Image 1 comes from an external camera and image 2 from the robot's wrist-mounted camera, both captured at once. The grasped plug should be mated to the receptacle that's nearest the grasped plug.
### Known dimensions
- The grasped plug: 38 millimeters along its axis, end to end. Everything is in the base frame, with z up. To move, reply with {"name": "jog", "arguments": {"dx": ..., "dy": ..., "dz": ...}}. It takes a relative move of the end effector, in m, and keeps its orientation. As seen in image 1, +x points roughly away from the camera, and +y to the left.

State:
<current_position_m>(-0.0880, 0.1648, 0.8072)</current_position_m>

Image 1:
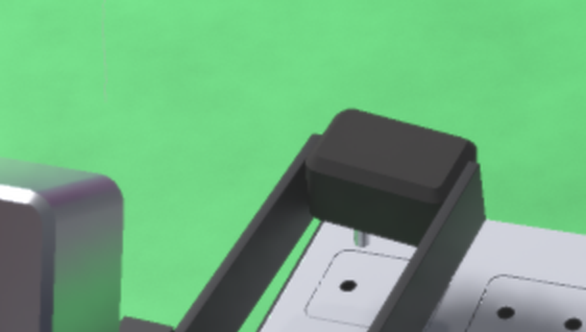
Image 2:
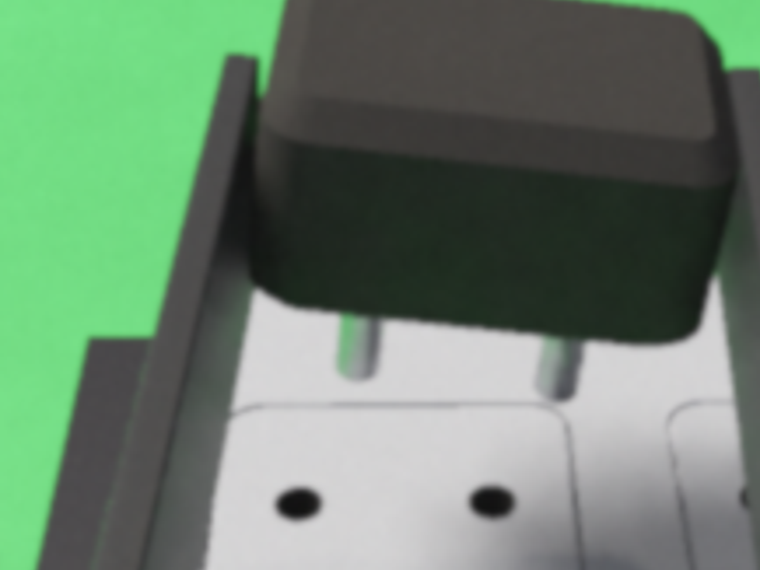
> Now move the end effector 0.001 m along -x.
{"name": "jog", "arguments": {"dx": -0.0010, "dy": 0.0000, "dz": 0.0000}}

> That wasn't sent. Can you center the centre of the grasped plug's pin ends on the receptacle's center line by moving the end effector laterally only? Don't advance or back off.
{"name": "jog", "arguments": {"dx": 0.0018, "dy": 0.0056, "dz": 0.0000}}
